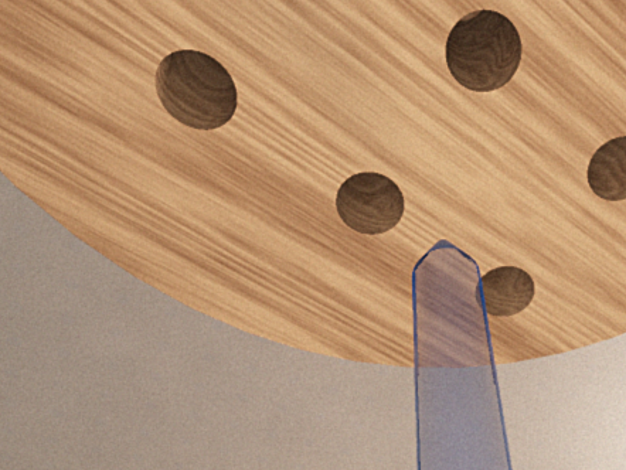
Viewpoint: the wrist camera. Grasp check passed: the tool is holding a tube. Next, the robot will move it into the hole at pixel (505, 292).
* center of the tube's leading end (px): [443, 246]
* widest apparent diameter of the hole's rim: 60 px
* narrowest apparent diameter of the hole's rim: 50 px
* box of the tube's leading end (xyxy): [435, 239, 451, 253]
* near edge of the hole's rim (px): [501, 266]
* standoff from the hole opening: 7.9 mm
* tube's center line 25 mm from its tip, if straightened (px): [453, 324]
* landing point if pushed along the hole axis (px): [440, 226]

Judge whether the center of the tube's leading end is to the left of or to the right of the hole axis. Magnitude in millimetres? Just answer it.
10.5 mm left

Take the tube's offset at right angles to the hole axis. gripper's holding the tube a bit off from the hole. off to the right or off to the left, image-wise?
to the left

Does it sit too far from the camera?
No.

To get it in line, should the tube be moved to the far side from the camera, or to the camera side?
To the far side from the camera, 18.1 mm.
